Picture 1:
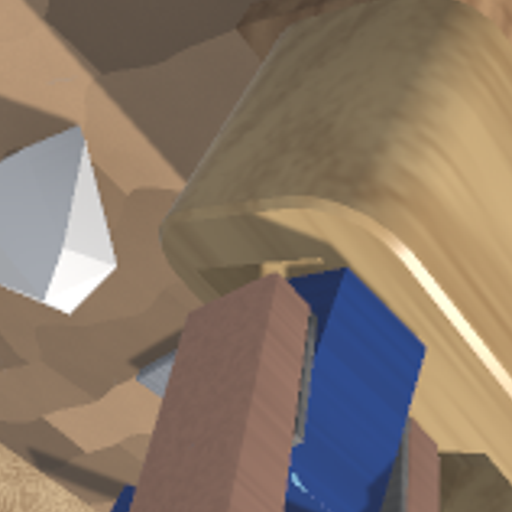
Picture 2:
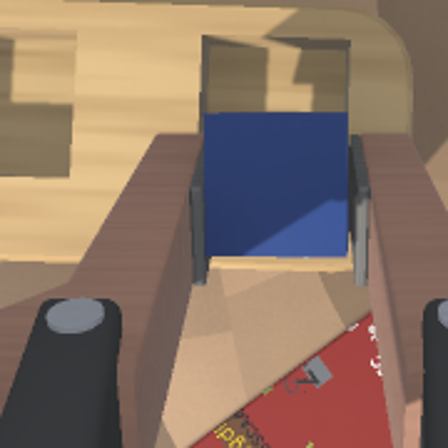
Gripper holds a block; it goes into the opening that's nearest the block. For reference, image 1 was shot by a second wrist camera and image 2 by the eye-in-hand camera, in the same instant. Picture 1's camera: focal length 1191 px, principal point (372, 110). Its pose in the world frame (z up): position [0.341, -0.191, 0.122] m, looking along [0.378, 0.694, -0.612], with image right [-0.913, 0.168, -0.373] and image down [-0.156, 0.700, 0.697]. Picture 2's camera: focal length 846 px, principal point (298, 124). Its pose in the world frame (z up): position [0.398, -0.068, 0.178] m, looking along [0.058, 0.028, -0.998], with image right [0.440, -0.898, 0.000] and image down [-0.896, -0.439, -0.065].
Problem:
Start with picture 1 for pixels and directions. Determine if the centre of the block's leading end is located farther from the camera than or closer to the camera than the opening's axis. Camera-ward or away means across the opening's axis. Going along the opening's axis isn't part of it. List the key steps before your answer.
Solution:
Leading end at (334, 317), opening at (304, 319)
Gap along the axis ≈ 2.4 mm
Pushed straight in, it lands at (342, 302)
Its miss has a component of 32.5 px closer to the camera
Scale that way ≈ 3.61 px/mm
Offset = 32.5 / 3.61 = 9.0 mm
So: closer

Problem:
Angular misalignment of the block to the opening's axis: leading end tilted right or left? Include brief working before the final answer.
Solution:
Leading end at (334, 317)
10 mm back along its center line: (311, 385)
If it were straight, that would be at (303, 382)
The difference has a component of 8.3 px right
At about 8.09 px/mm, that's 8.3 / 8.09 = 1.0 mm
Its tail end leans asin(1.0 / 10) = 6° that way, so its leading end points left
So: left
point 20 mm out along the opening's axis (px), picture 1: (239, 447)
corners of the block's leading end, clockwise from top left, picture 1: (243, 287), (346, 266), (426, 347), (324, 362)
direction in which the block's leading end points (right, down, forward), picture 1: [0.27, -0.72, 0.63]
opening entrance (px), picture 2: (273, 110)
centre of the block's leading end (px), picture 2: (291, 169)
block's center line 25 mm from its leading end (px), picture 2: (276, 184)
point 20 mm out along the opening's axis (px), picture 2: (269, 98)
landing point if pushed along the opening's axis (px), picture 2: (291, 169)

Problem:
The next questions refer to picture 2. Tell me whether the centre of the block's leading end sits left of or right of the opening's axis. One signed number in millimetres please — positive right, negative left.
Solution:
2.8
